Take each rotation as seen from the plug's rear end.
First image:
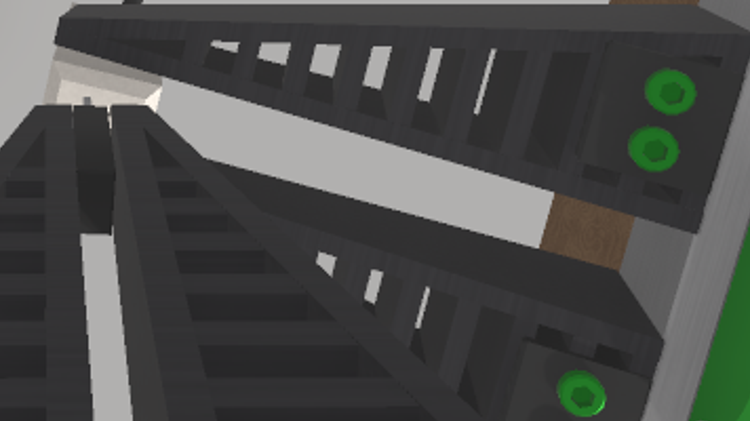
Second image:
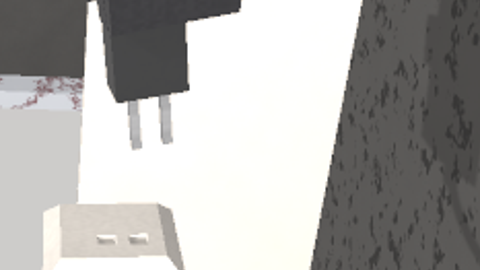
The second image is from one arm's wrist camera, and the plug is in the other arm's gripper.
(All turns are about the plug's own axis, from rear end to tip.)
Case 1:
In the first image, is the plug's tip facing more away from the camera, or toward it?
away
